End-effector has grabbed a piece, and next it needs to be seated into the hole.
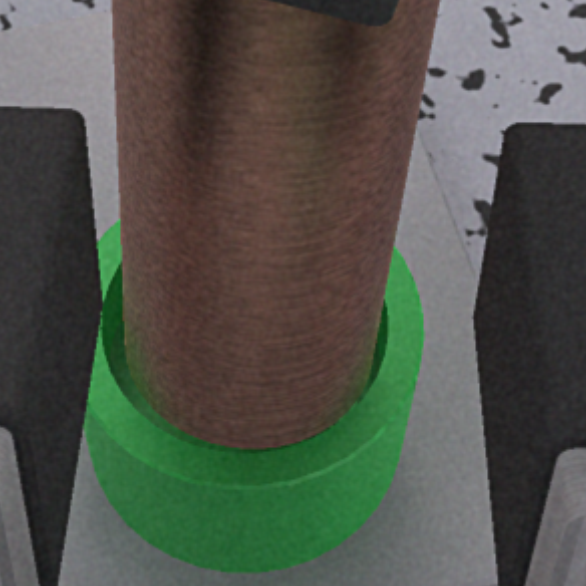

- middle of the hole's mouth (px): (244, 319)
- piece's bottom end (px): (249, 341)
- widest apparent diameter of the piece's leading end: 247 px
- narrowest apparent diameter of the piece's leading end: 200 px
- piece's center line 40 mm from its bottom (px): (267, 93)
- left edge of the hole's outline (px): (101, 319)
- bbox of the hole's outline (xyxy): [101, 200, 387, 452]
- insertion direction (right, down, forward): [0.01, 0.54, 0.84]
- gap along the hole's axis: 3 mm
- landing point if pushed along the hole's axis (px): (249, 354)
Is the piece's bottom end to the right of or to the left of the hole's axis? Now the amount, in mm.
right, 1 mm
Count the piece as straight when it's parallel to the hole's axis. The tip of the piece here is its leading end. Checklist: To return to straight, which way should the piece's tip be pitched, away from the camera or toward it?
The tip should be pitched 8° away from the camera.
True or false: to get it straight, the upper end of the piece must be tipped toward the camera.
True
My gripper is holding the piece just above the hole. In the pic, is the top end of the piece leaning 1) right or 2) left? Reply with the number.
1
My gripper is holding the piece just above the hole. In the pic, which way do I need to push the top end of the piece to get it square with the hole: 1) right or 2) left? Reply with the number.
2
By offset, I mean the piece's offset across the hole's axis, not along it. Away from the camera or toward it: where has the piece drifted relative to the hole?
Toward it
